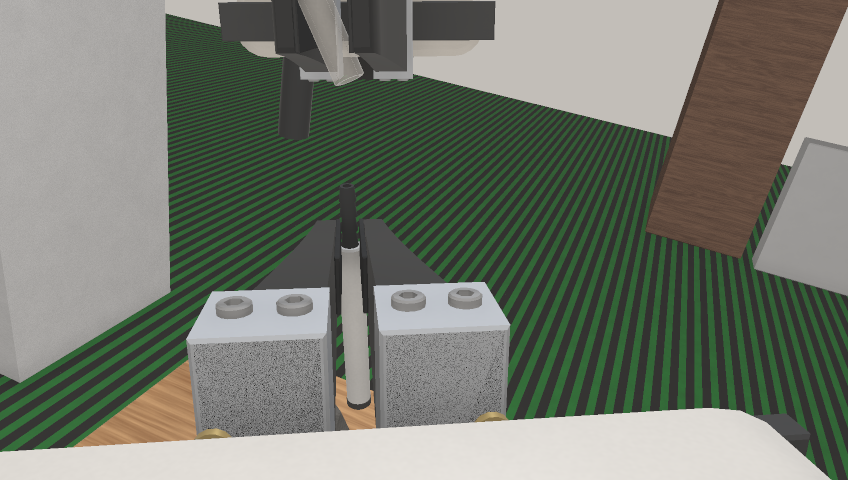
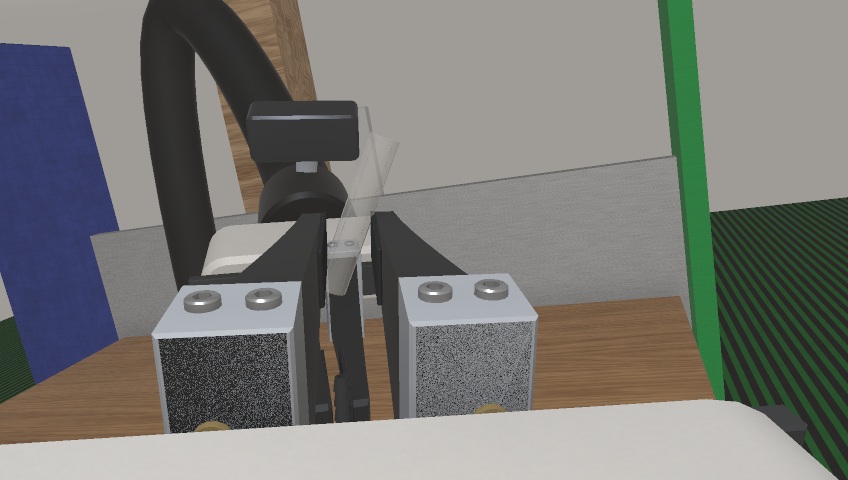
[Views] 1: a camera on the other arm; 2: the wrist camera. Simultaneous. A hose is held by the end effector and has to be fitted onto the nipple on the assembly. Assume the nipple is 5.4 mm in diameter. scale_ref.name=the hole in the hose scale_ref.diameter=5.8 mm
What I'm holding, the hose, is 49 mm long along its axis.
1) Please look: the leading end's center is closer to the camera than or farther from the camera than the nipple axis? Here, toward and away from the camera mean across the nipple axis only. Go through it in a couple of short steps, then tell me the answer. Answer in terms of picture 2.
Picture 2: leading end at [330, 289], nipple at [341, 376]
Picture 1: leading end at [349, 79], nipple at [346, 185]
Let g be the gap along the axis, d the offset away from picture 2's camera, and s the offset to the right in picture 2
s ≈ -2.1 mm
In picture 2 it looks 26.1 mm out along the axis: 0.93 g + 0.37 d = 26.1
In picture 1 it looks 30.3 mm out along the axis: 0.93 g - 0.36 d + 0.03 s = 30.3
Solving: g = 30.4 mm, d = -5.8 mm
So: closer
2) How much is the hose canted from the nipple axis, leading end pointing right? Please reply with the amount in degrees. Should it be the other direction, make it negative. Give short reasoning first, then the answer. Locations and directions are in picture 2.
Leading end at [330, 289]
30 mm back along its center line: [363, 198]
If it were straight, that would be at [326, 192]
The difference has a component of 36.3 px right
At about 3.37 px/mm, that's 36.3 / 3.37 = 10.8 mm
Its back end leans asin(10.8 / 30) = 21° that way, so its leading end points left
So: -21
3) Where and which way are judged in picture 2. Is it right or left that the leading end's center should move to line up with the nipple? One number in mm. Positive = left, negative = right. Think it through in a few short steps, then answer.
Leading end at [330, 289], nipple at [341, 376]
Gap along the axis ≈ 30.4 mm
Pushed straight on, it lands at [334, 383]
Its miss has a component of 6.5 px left
Scale that way ≈ 3.16 px/mm
Offset = 6.5 / 3.16 = 2.1 mm
So: -2.1
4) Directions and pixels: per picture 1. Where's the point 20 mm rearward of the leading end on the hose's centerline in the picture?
[320, 11]
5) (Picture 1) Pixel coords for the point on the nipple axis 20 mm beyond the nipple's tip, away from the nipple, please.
[343, 120]
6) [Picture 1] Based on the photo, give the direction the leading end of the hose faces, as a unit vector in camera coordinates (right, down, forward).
[0.36, 0.84, 0.40]
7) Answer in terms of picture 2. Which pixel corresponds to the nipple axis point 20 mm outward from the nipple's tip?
[338, 316]
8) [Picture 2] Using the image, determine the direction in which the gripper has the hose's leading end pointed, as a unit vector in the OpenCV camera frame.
[-0.35, 0.93, 0.15]
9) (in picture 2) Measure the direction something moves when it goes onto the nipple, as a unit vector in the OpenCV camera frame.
[0.01, 0.98, 0.18]
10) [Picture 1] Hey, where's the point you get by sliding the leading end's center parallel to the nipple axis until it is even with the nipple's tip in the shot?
[354, 179]
